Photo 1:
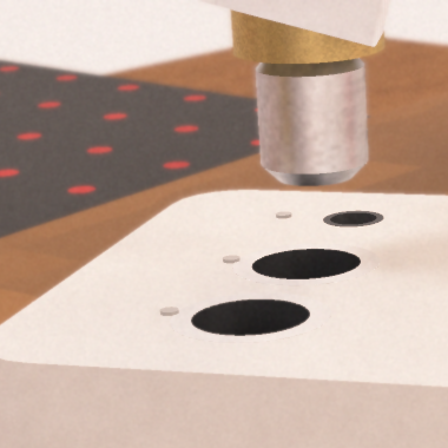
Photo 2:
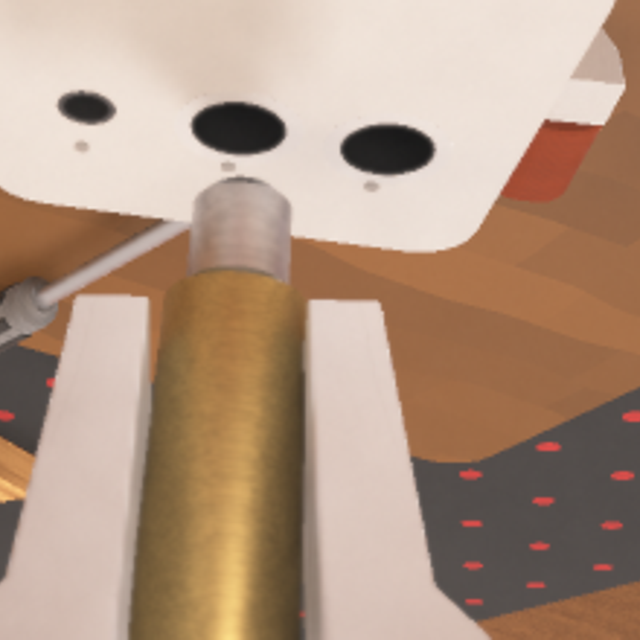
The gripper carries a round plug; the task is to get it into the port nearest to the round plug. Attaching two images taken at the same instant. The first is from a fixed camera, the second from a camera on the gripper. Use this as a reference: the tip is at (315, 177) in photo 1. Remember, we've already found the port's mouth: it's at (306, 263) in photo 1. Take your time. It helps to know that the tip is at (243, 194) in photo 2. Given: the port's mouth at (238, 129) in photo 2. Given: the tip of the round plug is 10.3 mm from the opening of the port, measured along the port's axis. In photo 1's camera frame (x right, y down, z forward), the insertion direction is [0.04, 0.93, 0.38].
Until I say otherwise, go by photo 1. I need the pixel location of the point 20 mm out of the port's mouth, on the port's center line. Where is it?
(296, 88)
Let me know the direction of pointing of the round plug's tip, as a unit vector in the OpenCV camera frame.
[0.04, 0.93, 0.38]
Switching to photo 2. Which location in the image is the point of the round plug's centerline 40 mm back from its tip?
(217, 562)
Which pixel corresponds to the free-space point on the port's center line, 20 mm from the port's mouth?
(227, 276)
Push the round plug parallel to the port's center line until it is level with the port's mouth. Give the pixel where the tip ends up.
(248, 122)
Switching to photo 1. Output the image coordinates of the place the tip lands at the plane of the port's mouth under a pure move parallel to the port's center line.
(320, 267)
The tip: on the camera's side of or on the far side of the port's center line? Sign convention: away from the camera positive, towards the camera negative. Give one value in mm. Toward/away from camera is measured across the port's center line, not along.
-1.5
